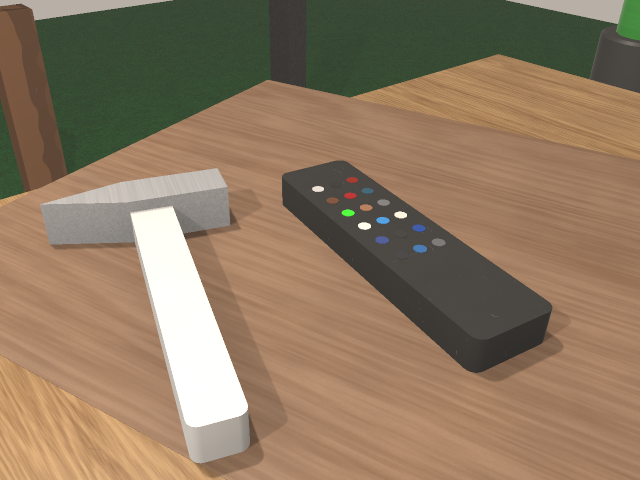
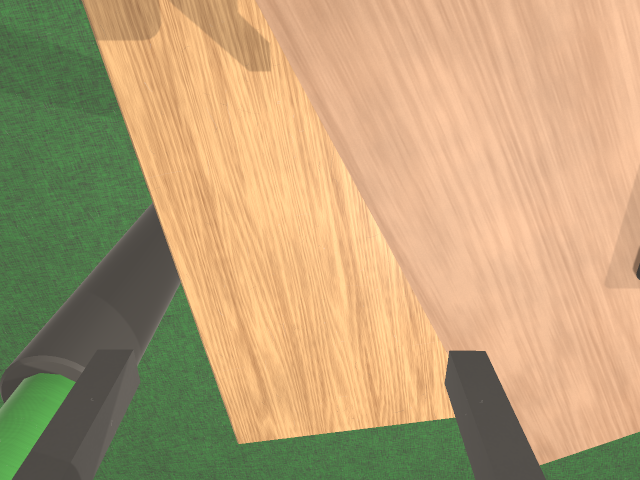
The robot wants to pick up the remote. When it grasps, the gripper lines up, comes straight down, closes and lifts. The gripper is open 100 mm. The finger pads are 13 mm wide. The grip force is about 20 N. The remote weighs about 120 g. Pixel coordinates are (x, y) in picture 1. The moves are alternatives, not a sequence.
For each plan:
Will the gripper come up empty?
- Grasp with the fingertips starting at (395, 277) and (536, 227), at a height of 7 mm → Yes
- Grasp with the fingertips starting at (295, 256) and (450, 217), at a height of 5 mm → No
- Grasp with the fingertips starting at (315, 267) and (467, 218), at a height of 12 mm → No
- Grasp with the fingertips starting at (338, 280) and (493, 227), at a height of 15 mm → No
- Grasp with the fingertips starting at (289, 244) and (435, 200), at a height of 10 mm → No
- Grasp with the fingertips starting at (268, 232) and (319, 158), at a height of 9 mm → Yes
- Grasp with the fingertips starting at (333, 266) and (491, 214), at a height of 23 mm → Yes
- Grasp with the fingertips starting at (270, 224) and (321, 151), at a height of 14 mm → Yes
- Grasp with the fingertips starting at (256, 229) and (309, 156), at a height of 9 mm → Yes
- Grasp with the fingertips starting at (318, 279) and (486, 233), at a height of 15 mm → No
